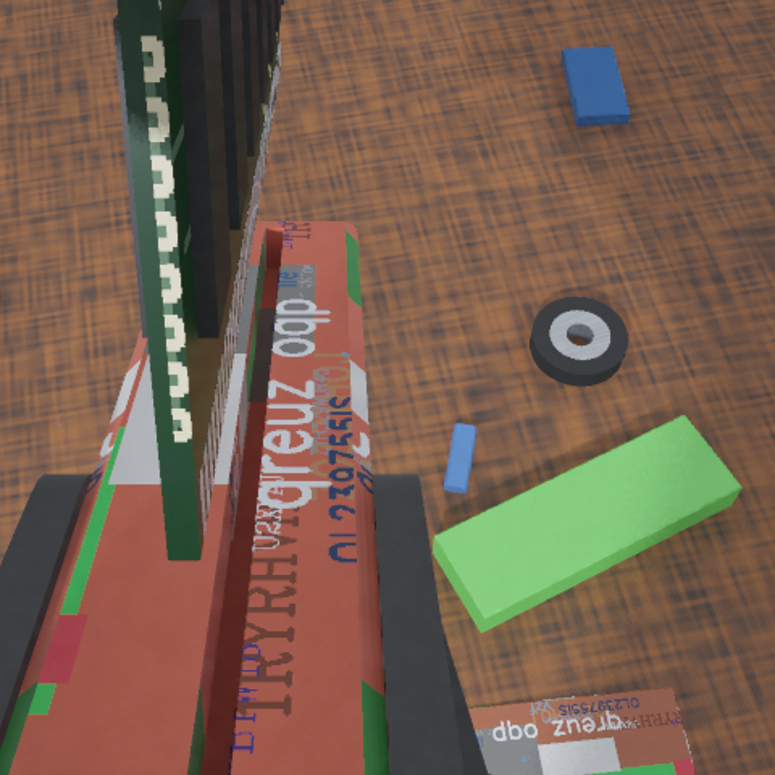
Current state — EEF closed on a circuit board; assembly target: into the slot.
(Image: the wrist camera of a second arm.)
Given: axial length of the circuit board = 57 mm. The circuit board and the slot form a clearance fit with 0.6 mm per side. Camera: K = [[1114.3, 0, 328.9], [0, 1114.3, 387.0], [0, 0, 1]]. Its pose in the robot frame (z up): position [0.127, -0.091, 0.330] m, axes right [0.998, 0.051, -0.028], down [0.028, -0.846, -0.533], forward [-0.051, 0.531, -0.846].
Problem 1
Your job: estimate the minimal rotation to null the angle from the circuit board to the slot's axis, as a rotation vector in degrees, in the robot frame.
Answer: [0, 0, 0]
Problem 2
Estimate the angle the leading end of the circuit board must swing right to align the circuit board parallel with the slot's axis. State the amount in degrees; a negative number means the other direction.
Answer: 0
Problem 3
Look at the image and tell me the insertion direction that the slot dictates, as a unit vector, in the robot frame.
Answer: [0.00, -0.48, -0.88]
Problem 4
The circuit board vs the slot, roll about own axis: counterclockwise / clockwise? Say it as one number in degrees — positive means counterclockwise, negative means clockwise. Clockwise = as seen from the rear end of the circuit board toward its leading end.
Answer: 0
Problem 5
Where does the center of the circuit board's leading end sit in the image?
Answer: [249, 208]
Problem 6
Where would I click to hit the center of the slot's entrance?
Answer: [251, 415]
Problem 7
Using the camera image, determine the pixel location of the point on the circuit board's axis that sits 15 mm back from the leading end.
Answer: [242, 30]
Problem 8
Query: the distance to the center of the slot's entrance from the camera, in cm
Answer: 10.7 cm
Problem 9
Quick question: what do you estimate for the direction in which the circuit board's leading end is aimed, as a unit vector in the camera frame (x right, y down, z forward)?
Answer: [0.00, 0.87, 0.49]
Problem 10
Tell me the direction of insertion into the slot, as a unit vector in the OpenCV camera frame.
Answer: [0.00, 0.87, 0.49]
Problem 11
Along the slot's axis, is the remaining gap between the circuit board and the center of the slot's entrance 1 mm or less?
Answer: No
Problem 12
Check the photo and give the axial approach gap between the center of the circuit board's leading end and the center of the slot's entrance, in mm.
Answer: 21 mm
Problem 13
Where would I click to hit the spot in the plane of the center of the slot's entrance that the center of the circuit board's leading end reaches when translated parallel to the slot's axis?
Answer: [256, 415]
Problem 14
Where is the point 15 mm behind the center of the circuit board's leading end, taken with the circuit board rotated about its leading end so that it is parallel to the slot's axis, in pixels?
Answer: [242, 30]
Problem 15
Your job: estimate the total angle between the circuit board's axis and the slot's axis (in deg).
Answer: 0°
